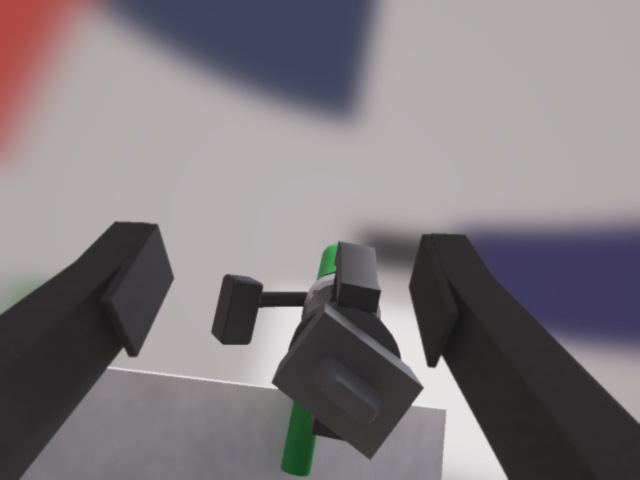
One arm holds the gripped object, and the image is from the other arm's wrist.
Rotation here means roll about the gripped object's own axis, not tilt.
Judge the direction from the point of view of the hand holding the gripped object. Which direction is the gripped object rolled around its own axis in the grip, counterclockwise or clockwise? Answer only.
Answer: Counterclockwise

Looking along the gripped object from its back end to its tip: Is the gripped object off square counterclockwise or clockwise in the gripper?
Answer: Counterclockwise
